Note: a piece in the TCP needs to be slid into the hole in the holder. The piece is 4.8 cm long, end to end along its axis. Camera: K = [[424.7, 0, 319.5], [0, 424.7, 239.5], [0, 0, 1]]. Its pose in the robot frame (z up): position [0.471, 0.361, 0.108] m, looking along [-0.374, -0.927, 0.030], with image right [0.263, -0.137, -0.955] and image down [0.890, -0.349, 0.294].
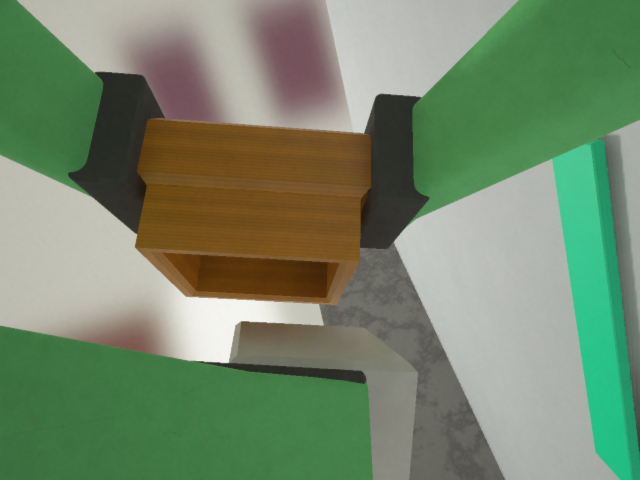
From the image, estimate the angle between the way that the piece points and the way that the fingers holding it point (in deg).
91°
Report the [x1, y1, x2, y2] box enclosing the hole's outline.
[157, 253, 341, 302]
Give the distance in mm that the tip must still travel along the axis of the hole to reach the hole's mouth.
10 mm
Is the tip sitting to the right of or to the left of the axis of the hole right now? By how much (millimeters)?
Right, 12 mm
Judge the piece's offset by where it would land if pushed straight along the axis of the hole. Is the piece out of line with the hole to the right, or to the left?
right
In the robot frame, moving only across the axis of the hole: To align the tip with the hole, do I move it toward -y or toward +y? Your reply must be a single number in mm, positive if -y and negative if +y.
-1
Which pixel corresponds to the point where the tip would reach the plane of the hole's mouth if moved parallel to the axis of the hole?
(315, 284)
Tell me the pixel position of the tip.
(313, 338)
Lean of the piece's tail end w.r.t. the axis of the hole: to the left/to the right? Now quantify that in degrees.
Left, 1°
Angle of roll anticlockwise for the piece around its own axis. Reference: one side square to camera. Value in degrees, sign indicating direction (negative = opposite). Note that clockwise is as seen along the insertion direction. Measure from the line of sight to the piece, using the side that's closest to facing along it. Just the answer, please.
-9
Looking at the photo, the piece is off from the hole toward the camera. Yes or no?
Yes
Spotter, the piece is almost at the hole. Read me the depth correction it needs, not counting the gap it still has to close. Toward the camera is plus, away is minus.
-1 mm
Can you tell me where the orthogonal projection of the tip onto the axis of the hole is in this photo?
(251, 336)
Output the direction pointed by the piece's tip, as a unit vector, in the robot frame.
[-0.87, 0.32, -0.38]
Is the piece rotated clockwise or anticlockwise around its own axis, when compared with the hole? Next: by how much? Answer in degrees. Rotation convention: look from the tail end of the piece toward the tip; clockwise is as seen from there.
Clockwise, 7°
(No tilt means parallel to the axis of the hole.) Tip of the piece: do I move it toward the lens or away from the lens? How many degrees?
Away from the lens, 20°
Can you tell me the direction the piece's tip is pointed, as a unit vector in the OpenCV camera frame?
[0.09, -1.00, 0.01]
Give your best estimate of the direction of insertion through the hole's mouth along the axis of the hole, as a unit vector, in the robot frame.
[-0.95, 0.00, -0.30]
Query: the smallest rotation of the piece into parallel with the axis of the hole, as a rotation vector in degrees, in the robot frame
[-6, 6, 18]
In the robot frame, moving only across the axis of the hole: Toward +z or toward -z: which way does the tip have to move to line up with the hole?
+z
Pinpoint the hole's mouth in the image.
(256, 282)
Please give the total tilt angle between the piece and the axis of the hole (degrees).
20°
